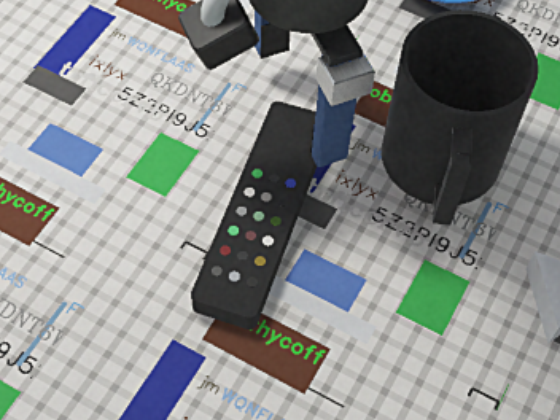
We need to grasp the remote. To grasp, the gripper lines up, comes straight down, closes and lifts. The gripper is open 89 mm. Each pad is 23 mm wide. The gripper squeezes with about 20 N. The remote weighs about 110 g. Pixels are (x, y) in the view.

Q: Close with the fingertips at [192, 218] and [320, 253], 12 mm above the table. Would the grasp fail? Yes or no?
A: No
